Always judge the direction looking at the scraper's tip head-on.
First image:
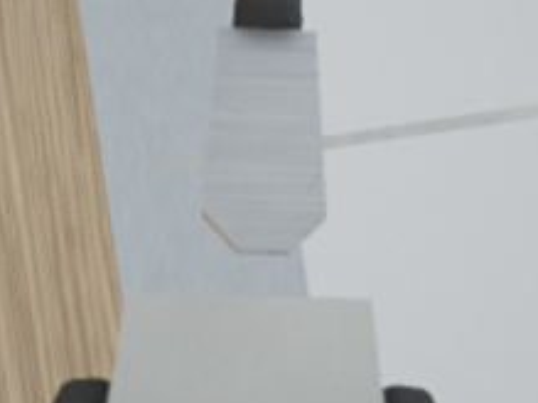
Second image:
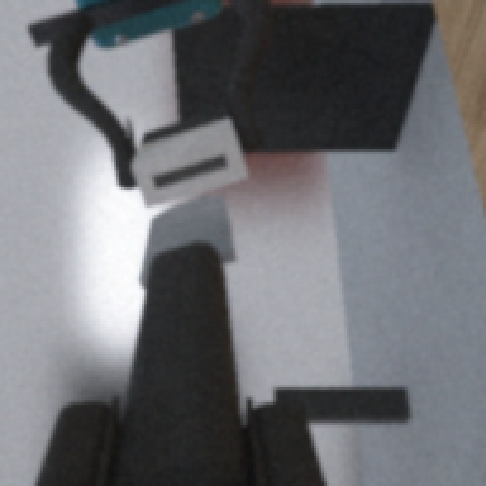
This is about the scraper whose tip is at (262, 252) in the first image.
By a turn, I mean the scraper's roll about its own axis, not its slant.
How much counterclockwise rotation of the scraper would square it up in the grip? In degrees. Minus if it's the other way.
18
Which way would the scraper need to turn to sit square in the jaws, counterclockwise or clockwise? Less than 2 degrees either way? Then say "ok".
Counterclockwise
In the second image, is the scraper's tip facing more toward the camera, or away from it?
Away
